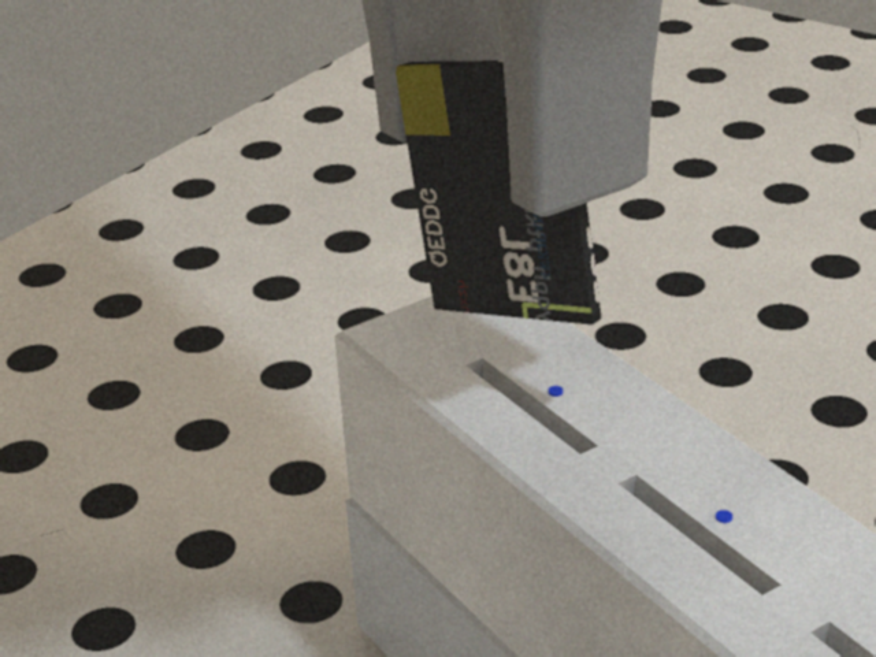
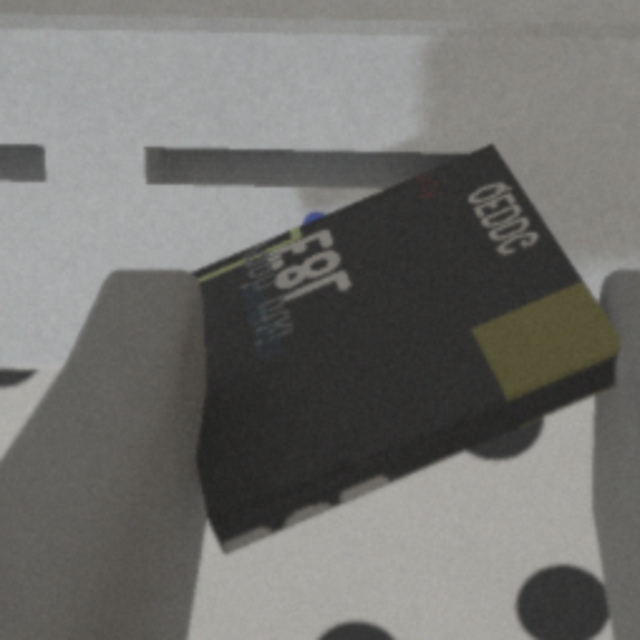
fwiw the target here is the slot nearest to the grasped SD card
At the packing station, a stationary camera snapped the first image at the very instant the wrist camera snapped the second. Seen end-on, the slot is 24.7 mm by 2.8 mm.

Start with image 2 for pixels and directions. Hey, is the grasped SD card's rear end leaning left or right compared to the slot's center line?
right
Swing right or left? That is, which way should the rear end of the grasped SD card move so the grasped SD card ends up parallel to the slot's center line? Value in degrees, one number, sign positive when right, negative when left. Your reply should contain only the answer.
-14
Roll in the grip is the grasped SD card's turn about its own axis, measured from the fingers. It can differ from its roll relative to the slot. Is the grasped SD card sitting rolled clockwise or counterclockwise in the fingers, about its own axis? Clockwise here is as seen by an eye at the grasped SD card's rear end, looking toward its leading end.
counterclockwise
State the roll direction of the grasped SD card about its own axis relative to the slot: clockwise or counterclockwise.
counterclockwise
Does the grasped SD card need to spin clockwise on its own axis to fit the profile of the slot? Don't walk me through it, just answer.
yes
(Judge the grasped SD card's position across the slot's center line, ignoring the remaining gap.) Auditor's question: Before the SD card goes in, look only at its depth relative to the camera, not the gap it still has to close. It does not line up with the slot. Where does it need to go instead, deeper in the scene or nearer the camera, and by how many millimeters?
Deeper in the scene, 1 mm
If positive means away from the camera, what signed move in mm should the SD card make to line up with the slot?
+1 mm
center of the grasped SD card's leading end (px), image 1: [515, 314]
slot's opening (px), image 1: [529, 404]
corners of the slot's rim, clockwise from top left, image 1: [465, 365], [482, 357], [598, 445], [580, 454]
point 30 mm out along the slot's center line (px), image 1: [524, 196]
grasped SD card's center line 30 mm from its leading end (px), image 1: [481, 78]
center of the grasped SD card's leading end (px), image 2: [331, 226]
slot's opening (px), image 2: [315, 169]
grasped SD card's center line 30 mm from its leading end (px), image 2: [418, 434]
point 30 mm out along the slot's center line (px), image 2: [267, 331]
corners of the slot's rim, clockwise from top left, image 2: [144, 146], [488, 153], [487, 191], [145, 184]
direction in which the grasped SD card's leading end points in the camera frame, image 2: [-0.19, -0.38, 0.91]
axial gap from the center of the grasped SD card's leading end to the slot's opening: 12 mm
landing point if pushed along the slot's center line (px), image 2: [346, 167]
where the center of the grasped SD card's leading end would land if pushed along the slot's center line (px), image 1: [517, 396]
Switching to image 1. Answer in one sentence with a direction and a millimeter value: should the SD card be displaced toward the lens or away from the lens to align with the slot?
It should be displaced 2 mm toward the lens.
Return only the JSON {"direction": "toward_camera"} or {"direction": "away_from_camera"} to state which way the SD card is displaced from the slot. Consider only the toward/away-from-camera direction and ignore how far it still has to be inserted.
{"direction": "away_from_camera"}
